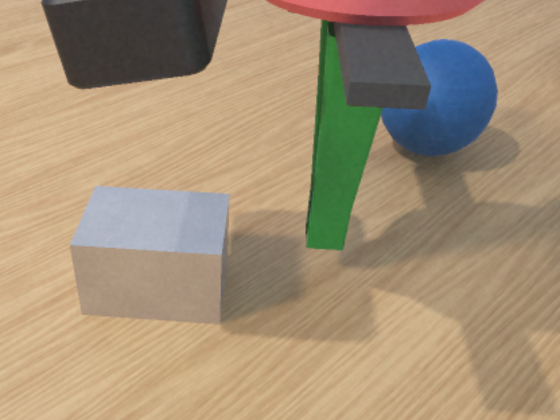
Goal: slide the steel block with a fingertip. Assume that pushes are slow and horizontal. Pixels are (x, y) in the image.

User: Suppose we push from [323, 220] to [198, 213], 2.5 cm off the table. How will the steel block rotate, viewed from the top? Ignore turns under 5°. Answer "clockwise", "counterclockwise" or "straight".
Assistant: counterclockwise
